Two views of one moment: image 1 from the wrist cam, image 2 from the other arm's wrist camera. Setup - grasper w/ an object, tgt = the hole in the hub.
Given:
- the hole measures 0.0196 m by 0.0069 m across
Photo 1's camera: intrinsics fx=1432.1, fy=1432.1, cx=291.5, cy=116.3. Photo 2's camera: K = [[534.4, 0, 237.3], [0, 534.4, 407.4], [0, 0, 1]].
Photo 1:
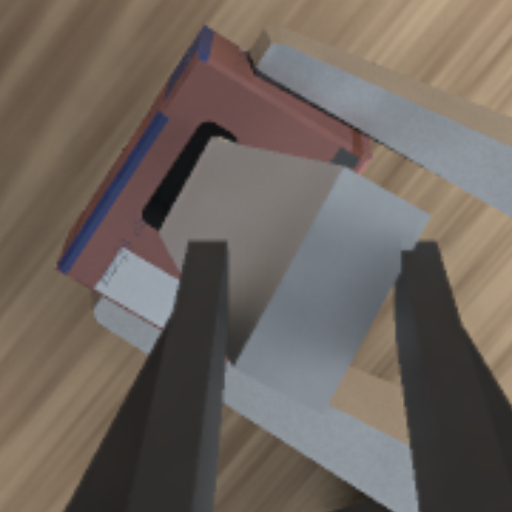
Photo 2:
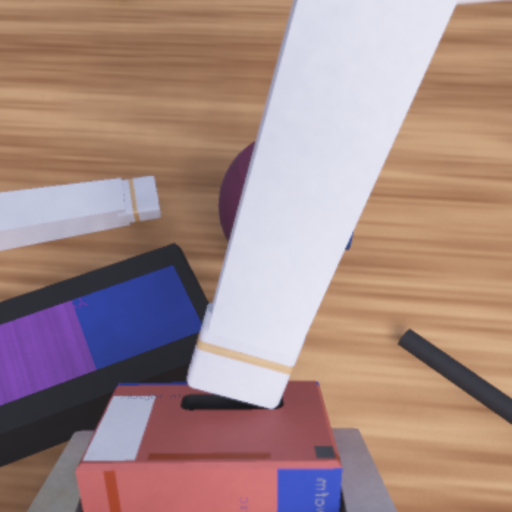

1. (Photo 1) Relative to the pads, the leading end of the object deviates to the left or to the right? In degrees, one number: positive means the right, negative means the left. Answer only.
-12

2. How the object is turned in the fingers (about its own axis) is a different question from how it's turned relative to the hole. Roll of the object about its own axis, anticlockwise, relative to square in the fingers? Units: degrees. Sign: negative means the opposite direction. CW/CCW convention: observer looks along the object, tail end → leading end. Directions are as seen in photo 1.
-30

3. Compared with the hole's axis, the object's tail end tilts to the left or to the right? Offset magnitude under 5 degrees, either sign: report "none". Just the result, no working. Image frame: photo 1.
right

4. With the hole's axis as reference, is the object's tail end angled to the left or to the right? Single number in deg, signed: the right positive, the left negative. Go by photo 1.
9

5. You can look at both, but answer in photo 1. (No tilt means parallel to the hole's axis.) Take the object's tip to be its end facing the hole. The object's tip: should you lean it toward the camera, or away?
toward

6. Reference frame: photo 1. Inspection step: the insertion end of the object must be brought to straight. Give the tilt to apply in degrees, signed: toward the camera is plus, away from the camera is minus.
17°

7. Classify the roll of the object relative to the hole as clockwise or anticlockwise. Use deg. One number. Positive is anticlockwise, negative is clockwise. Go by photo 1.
2

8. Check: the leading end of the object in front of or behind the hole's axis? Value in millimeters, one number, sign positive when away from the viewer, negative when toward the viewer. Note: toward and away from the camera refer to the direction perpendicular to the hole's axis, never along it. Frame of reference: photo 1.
0.6

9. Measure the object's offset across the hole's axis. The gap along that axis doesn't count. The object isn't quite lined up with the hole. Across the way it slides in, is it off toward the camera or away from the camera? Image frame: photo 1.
away
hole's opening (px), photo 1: (189, 179)
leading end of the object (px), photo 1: (198, 191)
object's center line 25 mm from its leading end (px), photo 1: (225, 211)
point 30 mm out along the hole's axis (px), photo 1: (173, 259)
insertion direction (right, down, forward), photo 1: [0.00, -0.31, 0.95]
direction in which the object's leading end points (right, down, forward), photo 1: [-0.21, -0.05, 0.98]
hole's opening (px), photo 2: (232, 401)
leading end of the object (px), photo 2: (231, 391)
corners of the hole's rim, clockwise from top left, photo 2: (183, 393), (282, 392), (284, 409), (179, 410)
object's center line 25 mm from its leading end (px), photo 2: (277, 263)
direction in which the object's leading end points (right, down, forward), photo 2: [-0.30, 0.82, 0.48]
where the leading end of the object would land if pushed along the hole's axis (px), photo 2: (232, 405)
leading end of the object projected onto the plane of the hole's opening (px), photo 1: (199, 185)

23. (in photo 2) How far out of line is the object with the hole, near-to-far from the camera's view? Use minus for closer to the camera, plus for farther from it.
-1.8 mm

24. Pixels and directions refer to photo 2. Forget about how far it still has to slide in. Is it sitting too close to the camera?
Yes
